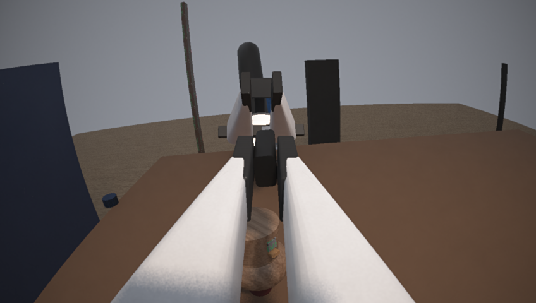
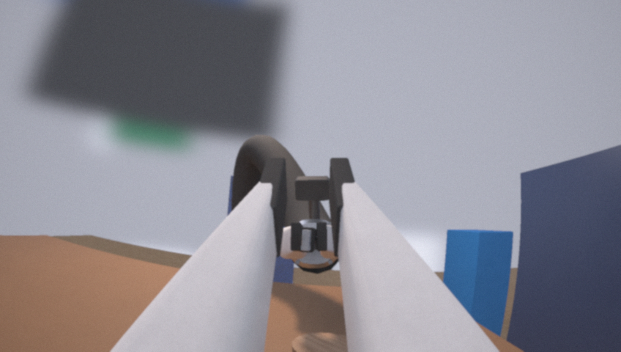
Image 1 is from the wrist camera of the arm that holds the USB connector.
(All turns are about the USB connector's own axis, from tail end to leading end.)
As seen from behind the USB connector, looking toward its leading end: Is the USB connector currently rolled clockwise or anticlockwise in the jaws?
Anticlockwise
